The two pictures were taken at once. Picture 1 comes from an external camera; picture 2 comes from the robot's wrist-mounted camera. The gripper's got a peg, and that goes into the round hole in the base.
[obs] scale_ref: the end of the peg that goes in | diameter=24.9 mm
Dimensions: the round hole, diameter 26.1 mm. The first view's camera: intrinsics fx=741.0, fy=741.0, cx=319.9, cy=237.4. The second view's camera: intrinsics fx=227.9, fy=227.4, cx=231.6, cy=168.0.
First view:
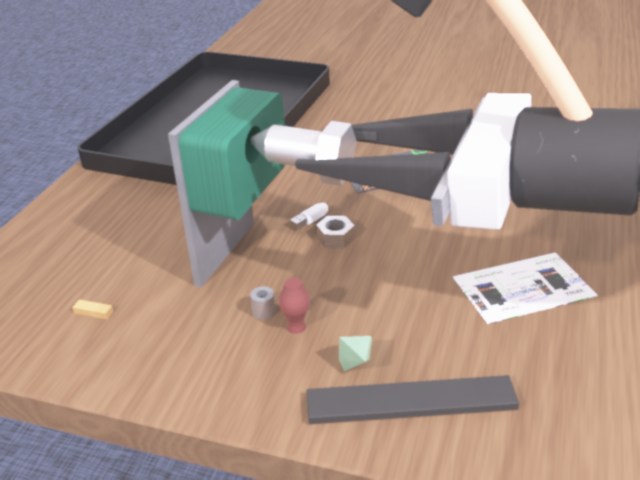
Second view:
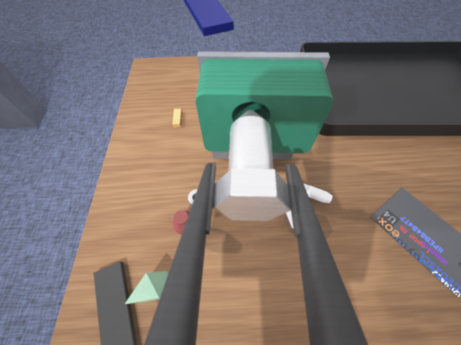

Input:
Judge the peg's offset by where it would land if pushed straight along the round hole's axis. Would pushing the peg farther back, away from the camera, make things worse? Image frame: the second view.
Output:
No
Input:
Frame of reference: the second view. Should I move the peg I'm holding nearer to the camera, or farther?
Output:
I should move it farther.
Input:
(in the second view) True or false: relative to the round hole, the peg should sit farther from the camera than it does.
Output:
True
